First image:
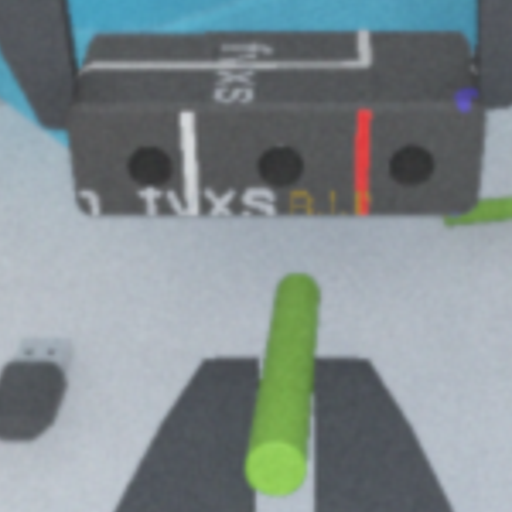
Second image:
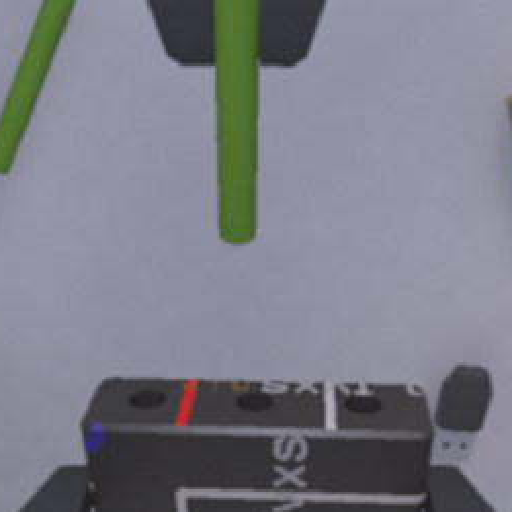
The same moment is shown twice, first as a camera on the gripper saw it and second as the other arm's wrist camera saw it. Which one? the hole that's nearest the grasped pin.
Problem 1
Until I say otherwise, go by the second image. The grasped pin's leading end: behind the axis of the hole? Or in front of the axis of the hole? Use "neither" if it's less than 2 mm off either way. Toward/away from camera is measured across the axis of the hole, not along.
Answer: Behind
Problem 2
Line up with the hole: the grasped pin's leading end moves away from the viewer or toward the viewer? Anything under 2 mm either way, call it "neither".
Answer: Toward
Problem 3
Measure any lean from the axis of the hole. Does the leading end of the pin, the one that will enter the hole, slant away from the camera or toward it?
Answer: away
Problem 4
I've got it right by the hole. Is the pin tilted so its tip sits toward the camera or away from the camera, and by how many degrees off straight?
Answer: Tip away from the camera, 14°
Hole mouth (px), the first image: [280, 166]
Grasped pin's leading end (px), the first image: [298, 293]
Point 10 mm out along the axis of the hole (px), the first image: [279, 200]
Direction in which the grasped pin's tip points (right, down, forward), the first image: [0.06, -0.43, 0.90]
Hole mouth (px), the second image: [254, 401]
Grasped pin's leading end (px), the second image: [237, 235]
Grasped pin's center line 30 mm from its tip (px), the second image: [236, 34]
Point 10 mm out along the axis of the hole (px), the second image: [254, 352]
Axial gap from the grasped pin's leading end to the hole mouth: 29.5 mm
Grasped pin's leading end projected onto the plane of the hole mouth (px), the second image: [240, 393]
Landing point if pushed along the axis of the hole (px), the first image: [298, 184]
